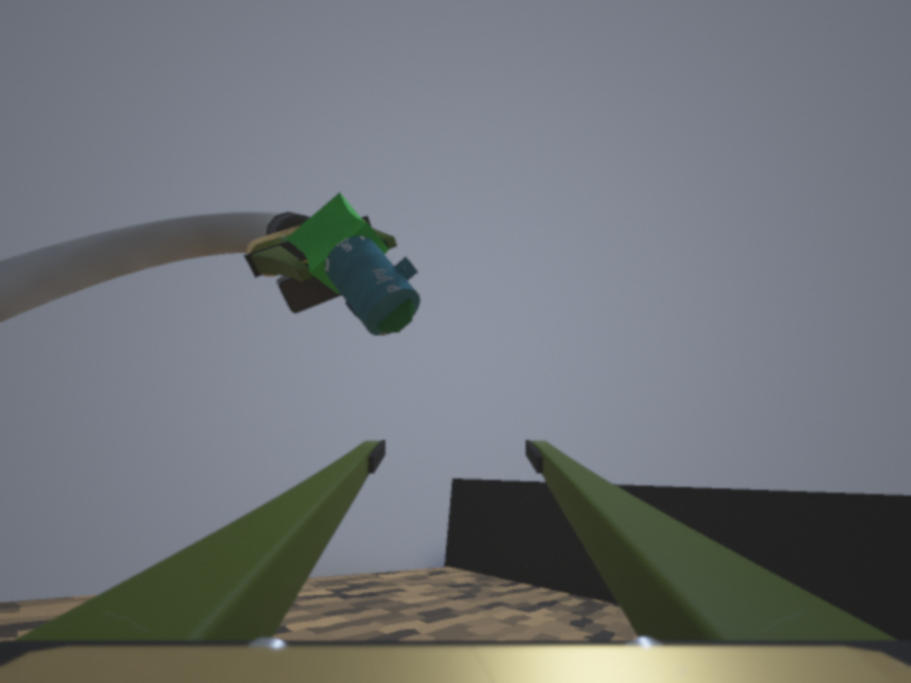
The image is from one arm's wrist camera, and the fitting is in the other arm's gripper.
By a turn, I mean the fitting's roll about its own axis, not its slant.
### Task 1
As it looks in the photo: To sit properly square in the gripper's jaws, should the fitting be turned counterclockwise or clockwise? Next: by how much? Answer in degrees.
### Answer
clockwise, 25.5°
